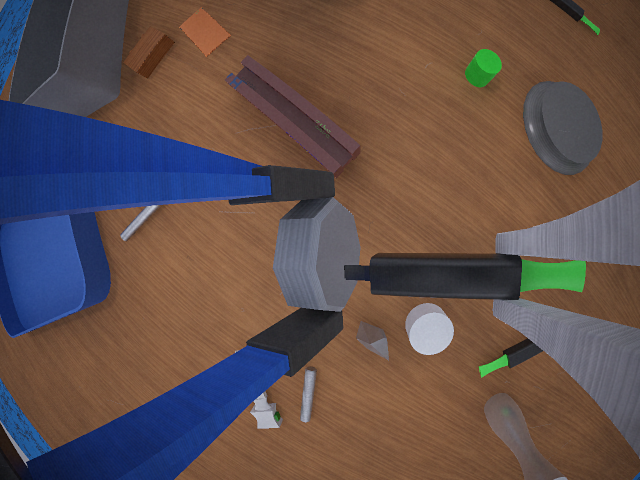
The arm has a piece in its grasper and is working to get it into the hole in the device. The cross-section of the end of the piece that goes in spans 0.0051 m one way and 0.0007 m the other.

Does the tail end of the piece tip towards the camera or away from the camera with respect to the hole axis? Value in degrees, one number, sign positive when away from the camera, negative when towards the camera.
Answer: 0
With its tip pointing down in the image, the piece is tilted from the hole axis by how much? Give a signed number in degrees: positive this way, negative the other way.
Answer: 0
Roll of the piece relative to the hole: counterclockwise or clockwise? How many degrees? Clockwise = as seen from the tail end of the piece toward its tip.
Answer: Hard to tell from this view: probably between 6° clockwise and 25° counterclockwise. A closer look or another angle would help.
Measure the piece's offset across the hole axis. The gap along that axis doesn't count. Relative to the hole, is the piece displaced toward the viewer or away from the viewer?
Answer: Toward the viewer
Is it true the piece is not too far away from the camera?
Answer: Yes
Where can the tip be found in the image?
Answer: (345, 272)
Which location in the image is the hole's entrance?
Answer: (344, 271)
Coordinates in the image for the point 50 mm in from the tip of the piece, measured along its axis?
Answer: (502, 275)
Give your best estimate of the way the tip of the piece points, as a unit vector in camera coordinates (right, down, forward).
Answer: [-0.88, 0.01, 0.47]
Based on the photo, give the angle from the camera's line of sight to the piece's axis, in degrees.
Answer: 67°
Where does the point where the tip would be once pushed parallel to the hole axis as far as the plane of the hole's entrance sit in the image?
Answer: (323, 270)
